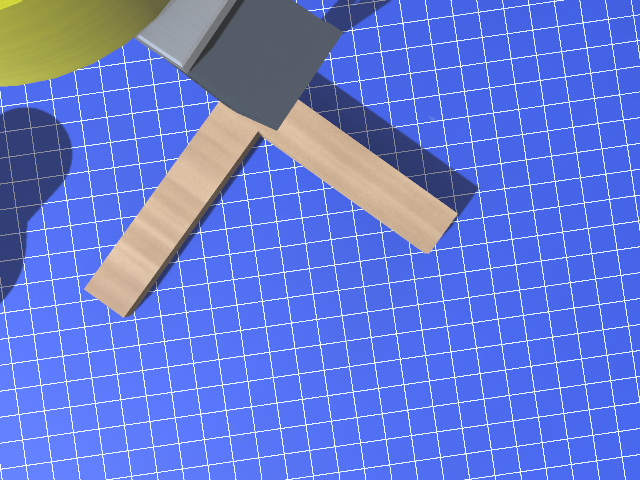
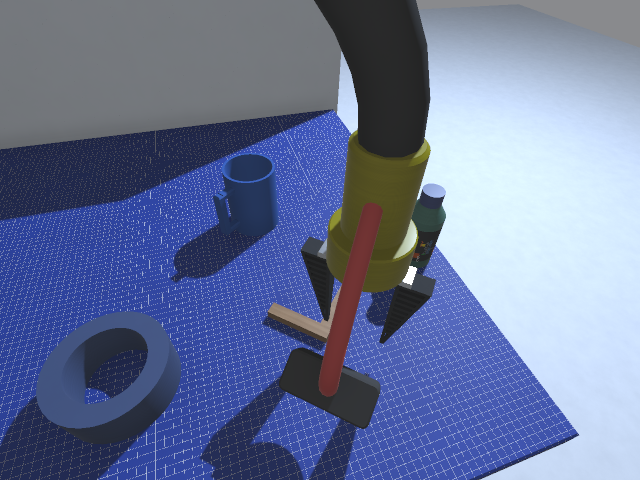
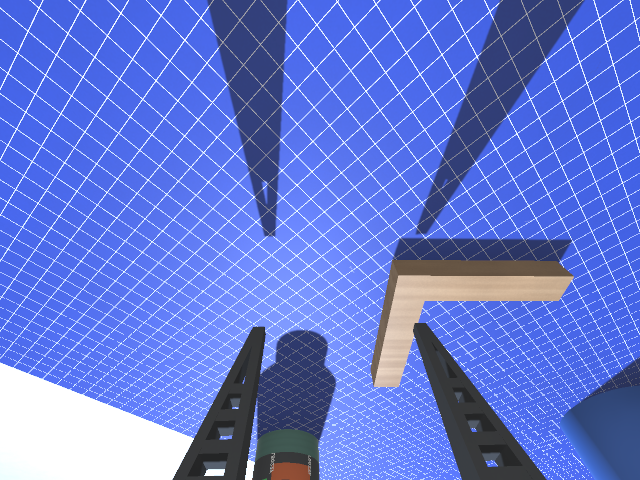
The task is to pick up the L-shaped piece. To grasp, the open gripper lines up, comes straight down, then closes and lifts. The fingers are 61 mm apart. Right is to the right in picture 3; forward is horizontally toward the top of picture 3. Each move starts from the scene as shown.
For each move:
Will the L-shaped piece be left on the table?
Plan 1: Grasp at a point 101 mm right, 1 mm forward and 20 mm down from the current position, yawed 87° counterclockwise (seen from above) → No
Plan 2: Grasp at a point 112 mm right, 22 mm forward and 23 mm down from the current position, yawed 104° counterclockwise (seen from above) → Yes
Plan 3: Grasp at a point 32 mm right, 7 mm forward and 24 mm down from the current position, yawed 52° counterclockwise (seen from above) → Yes
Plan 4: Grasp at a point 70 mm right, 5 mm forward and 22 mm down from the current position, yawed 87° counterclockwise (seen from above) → No
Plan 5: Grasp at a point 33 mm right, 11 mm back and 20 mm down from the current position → No
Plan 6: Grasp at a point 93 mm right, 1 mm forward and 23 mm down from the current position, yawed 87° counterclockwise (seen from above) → No
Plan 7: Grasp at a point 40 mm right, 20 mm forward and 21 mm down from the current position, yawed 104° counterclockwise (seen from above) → No
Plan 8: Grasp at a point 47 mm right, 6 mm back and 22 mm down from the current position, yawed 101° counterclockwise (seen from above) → No
